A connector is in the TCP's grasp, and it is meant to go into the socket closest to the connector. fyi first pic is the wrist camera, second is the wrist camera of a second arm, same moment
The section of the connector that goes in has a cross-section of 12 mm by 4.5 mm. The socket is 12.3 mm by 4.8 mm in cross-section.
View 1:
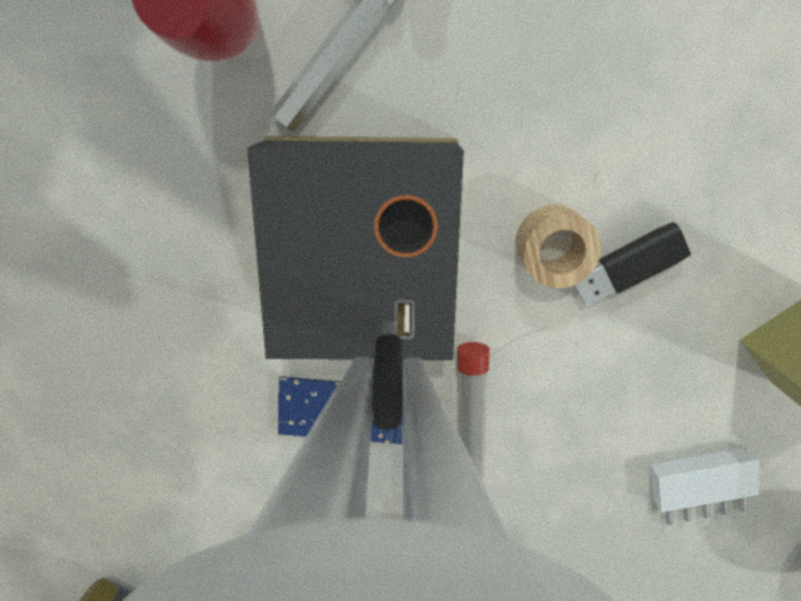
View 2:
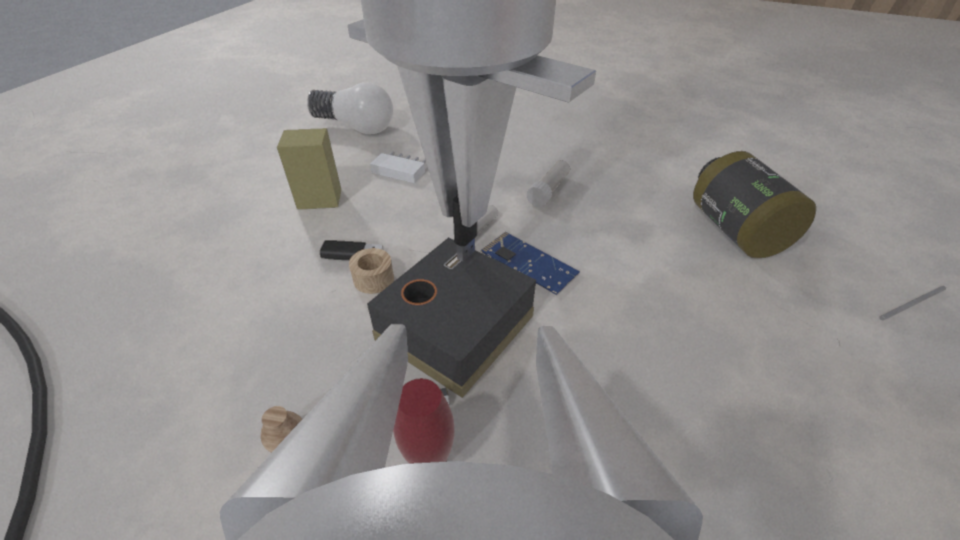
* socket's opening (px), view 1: (404, 319)
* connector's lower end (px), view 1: (389, 338)
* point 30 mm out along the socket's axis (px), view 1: (405, 363)
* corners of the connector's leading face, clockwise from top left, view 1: (382, 321), (396, 321), (396, 354), (382, 354)
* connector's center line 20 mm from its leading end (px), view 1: (388, 368)
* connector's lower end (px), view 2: (466, 254)
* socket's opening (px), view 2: (454, 260)
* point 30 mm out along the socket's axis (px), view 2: (452, 219)
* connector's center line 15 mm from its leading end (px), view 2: (465, 234)
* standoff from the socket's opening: 4 mm
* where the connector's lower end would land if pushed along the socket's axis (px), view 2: (466, 259)
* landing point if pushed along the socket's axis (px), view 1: (389, 333)

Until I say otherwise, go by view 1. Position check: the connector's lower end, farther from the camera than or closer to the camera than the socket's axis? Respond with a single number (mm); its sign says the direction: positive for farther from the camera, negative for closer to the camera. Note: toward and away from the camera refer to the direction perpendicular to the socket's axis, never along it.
5

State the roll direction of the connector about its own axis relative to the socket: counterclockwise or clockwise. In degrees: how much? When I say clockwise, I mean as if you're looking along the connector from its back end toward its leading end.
0°

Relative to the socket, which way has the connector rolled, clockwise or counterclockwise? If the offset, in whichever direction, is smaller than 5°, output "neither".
neither

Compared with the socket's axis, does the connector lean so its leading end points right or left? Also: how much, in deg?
0°

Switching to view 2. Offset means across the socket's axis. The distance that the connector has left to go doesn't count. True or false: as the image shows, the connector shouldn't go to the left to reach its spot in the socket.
False

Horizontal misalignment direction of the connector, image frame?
right
